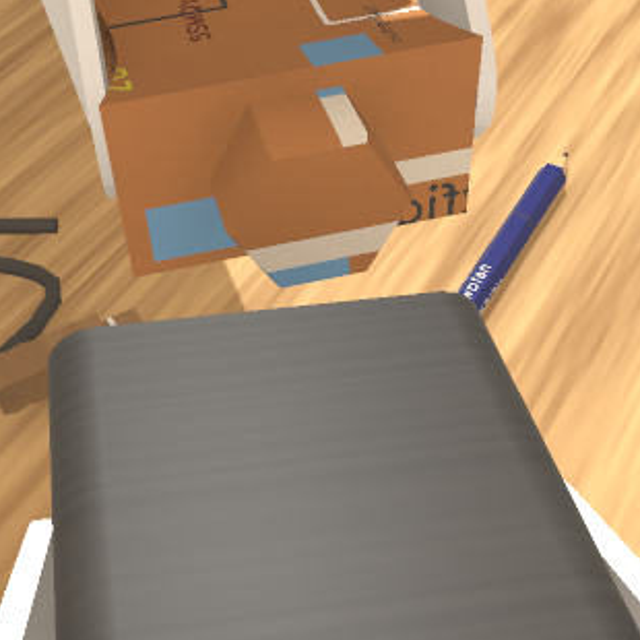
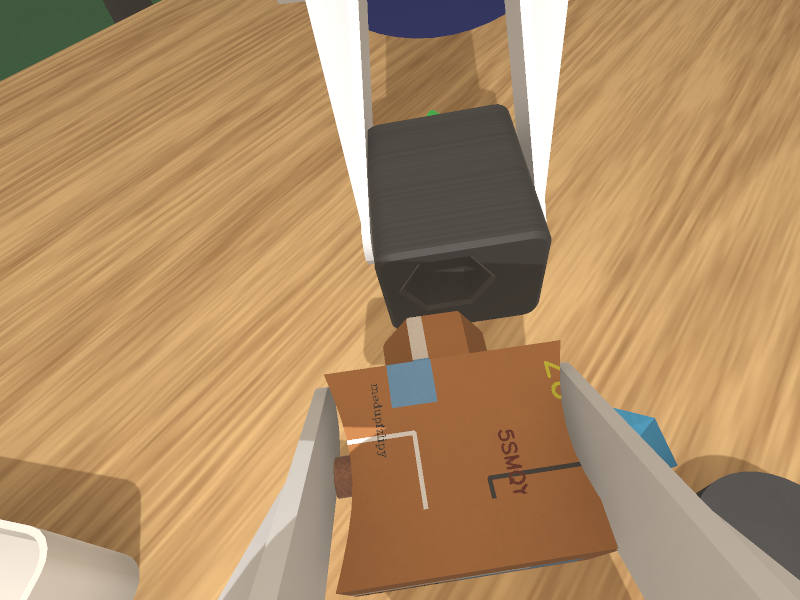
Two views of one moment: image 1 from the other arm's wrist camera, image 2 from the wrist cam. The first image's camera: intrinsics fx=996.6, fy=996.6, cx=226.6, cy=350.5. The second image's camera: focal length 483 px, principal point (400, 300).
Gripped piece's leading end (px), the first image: (322, 219)
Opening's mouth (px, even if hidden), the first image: (303, 404)
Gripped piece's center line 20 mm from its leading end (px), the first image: (280, 124)
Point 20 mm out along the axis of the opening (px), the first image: (268, 279)
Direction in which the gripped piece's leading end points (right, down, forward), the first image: [0.19, 0.68, -0.71]
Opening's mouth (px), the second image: (447, 285)
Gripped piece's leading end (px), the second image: (432, 335)
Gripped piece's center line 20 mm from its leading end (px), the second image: (450, 427)
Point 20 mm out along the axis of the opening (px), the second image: (460, 358)
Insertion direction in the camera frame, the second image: [-0.09, -0.84, 0.53]
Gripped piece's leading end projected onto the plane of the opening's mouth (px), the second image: (422, 266)
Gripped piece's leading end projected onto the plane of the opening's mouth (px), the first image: (363, 330)
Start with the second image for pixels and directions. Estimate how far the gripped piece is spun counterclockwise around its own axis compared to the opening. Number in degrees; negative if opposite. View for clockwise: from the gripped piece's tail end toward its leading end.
-5.0
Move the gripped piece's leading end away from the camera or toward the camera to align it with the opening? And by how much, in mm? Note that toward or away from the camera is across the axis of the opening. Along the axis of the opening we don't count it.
Away, 9.5 mm
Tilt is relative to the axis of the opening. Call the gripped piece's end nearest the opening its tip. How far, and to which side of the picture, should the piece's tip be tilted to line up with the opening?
2.5° to the right
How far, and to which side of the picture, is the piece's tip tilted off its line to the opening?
2.5° to the left
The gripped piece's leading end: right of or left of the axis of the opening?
Left
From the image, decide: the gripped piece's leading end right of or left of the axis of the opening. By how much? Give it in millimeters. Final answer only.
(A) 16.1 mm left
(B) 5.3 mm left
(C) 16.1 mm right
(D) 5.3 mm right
B
